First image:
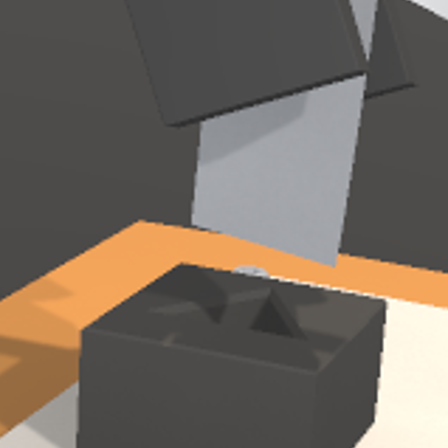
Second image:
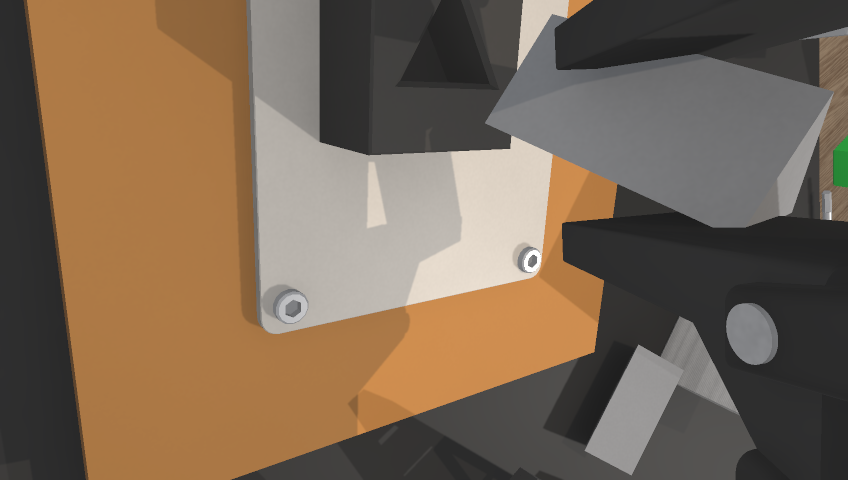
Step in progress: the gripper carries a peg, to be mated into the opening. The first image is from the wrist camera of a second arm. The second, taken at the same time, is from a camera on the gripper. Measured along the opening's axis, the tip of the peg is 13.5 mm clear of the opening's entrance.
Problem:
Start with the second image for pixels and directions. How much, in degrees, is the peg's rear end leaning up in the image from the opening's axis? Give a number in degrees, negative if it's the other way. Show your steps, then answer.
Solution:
Tip at [532, 86]
30 mm back along its center line: [720, 157]
If it were straight, that would be at [722, 98]
The difference has a component of 62.9 px down in the image
At about 8.68 px/mm, that's 62.9 / 8.68 = 7.2 mm
Its rear end leans asin(7.2 / 30) = 14° that way, so its tip points up in the image
Final answer: -14

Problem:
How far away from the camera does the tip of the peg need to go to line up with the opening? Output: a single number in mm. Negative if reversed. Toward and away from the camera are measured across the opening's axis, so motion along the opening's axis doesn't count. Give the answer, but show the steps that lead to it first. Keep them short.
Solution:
The second image: tip at [532, 86], opening at [452, 48]
The first image: tip at [276, 225], opening at [242, 311]
Let g be the gap along the axis, d the offset away from the second image's camera, and s the offset downward in the second image
s ≈ 5.5 mm
In the second image it looks 12.3 mm out along the axis: 0.61 g + 0.79 d - 0.03 s = 12.3
In the first image it looks 10.8 mm out along the axis: 0.95 g - 0.09 d - 0.29 s = 10.8
Solving: g = 13.6 mm, d = 5.3 mm
Final answer: -5.3

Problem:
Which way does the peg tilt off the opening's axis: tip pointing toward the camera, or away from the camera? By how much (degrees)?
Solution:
toward, 8°
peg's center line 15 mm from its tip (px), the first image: [291, 116]
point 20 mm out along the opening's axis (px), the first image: [251, 159]
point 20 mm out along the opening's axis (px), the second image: [542, 47]
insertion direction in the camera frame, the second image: [-0.58, -0.25, 0.78]
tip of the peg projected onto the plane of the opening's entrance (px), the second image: [475, 83]
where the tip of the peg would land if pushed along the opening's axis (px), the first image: [269, 330]
